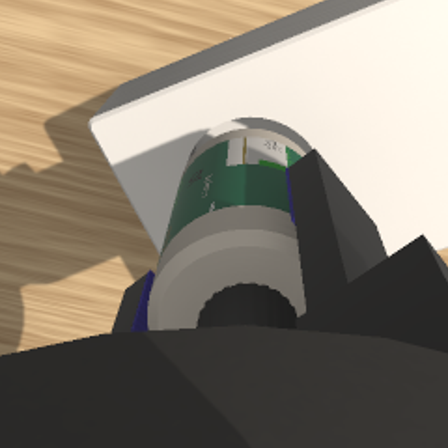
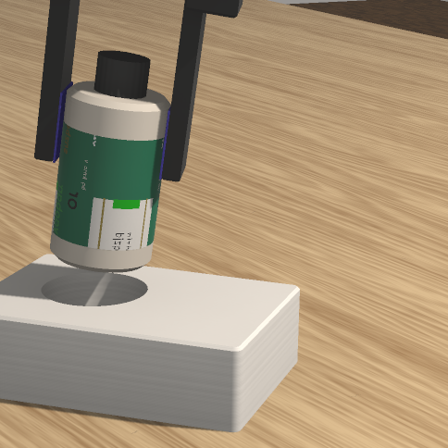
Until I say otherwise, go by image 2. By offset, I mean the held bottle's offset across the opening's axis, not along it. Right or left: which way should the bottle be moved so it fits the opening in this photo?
left

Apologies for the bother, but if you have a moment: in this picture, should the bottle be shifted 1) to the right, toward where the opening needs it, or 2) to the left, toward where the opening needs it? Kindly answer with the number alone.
2

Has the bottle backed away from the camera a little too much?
Yes

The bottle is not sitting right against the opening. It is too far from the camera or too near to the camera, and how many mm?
Too far from the camera, by 1 mm.

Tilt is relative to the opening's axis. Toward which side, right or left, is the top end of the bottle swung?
right

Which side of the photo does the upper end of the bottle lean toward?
The right.

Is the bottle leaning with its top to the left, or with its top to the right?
Top to the right
